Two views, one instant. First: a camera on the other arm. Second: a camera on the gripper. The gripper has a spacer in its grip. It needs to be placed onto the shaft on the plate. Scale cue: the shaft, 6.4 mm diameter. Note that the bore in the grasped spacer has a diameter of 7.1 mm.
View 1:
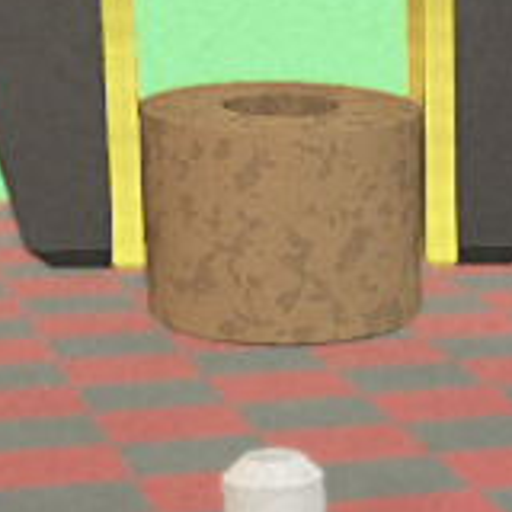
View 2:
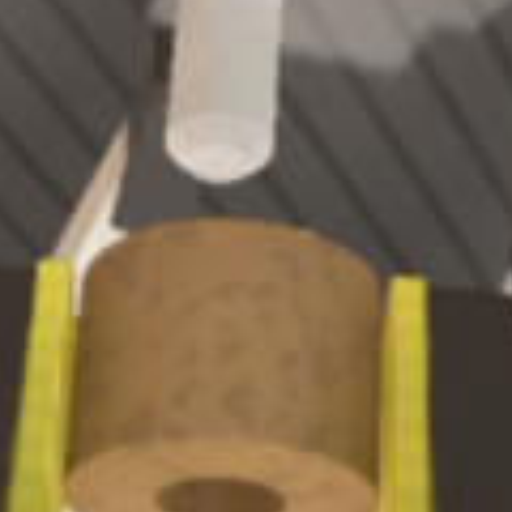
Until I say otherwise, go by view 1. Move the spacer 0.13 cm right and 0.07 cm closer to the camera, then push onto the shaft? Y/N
No. That move goes the wrong way. Tilt the spacer's rear end 5 degrees farther from the camera, pivoting on its leading end. Move the spacer 0.13 cm left and 0.07 cm closer to the camera. Then slide it straight on.
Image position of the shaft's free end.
[272, 455]
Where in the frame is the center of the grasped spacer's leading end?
[286, 309]
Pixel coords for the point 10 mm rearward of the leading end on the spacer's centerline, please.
[282, 152]
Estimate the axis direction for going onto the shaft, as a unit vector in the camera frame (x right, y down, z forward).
[-0.02, 0.95, 0.30]
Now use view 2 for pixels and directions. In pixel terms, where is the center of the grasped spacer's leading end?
[232, 289]
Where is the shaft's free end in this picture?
[218, 163]
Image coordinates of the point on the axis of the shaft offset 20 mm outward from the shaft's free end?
[196, 459]
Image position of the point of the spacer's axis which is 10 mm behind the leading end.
[223, 452]
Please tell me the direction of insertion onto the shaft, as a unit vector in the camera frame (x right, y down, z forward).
[0.03, -0.79, 0.61]
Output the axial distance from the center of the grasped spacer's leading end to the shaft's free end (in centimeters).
0.93 cm
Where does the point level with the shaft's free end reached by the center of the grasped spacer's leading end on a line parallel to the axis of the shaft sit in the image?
[240, 158]
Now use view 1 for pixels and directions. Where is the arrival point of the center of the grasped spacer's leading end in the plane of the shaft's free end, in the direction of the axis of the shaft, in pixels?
[292, 452]
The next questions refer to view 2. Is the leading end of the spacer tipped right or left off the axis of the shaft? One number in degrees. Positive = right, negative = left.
-1
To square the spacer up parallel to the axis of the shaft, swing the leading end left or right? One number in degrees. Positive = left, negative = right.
-1
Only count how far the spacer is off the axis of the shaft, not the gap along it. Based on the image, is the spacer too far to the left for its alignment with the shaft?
No
